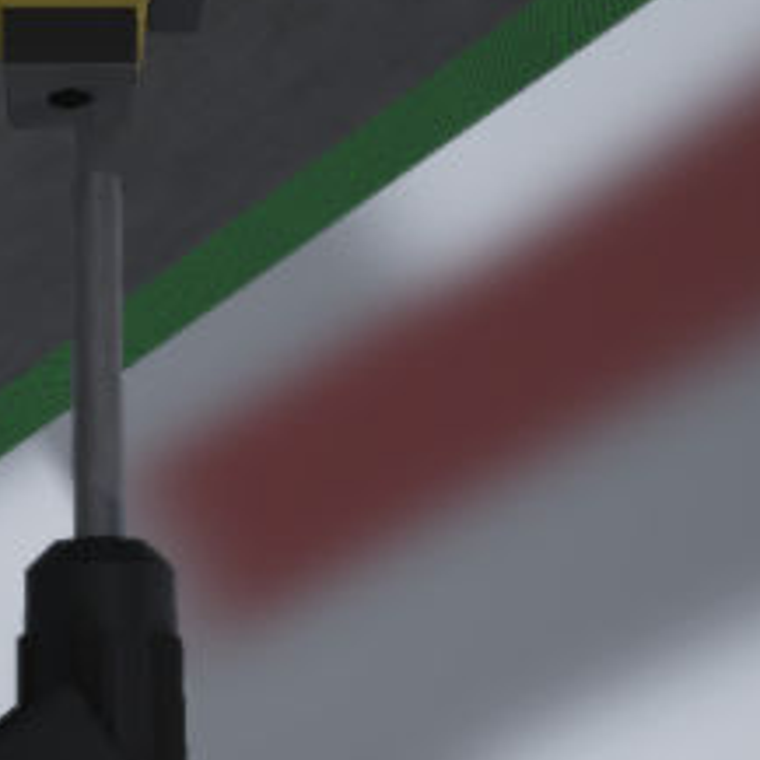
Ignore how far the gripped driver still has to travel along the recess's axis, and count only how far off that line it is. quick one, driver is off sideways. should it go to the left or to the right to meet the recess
to the left

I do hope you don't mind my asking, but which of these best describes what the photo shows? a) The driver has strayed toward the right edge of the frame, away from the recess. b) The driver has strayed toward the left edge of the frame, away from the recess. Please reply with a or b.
a

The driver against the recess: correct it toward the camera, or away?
away

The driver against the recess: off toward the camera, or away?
toward the camera

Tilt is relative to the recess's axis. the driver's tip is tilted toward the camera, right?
no

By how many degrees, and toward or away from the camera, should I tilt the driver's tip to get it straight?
5 degrees, toward the camera.

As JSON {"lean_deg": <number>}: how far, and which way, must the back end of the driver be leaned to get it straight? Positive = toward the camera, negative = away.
{"lean_deg": -5}
